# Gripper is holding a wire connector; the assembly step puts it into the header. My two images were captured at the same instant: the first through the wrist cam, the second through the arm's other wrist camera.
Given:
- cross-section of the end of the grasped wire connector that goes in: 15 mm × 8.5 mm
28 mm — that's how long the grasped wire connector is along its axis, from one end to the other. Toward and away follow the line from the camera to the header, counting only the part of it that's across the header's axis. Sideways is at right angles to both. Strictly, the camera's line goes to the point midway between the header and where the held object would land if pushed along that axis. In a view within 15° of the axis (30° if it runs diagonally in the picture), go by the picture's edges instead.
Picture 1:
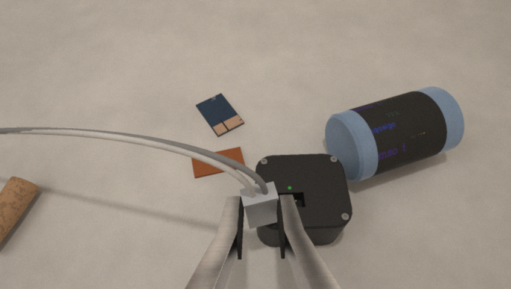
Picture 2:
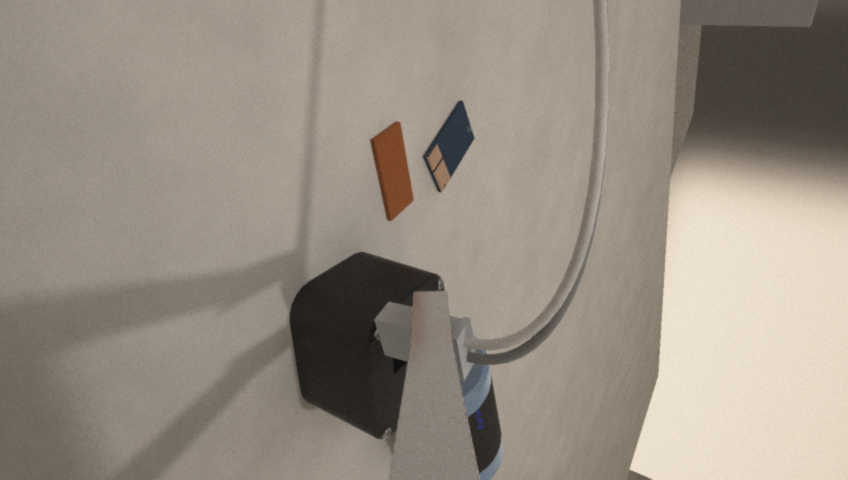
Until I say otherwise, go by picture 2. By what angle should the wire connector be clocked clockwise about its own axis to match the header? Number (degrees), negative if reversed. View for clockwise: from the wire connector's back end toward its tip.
11
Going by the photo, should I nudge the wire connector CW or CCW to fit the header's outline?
Nudge it 11° CW.
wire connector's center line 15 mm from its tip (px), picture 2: (428, 339)
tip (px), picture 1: (261, 218)
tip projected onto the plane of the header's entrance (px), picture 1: (261, 220)
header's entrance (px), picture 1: (290, 199)
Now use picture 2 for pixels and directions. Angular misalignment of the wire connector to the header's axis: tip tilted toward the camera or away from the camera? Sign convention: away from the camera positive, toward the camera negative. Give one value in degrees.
-1
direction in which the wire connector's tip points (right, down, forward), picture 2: [-0.87, -0.14, 0.47]
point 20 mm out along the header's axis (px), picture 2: (450, 370)
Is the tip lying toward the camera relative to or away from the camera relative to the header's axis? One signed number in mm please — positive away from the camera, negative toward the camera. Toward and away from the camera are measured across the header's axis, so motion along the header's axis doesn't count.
-20.0
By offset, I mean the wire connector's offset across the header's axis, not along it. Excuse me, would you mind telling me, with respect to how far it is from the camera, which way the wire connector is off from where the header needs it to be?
Too near the camera
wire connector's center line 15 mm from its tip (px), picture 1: (260, 205)
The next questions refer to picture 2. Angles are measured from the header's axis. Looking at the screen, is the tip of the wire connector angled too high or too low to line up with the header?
Too low
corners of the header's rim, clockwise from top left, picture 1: (276, 193), (303, 192), (305, 206), (277, 207)
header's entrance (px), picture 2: (400, 349)
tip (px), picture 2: (386, 328)
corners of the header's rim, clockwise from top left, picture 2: (391, 338), (407, 324), (408, 360), (393, 374)
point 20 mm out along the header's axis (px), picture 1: (294, 184)
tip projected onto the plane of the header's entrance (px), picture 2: (377, 324)
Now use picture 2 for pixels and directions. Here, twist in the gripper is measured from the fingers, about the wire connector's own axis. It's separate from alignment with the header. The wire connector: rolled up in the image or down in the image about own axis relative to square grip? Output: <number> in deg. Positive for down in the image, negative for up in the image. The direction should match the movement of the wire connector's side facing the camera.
13
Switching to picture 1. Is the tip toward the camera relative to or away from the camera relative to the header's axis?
toward
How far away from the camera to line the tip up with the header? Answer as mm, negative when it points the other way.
15.0
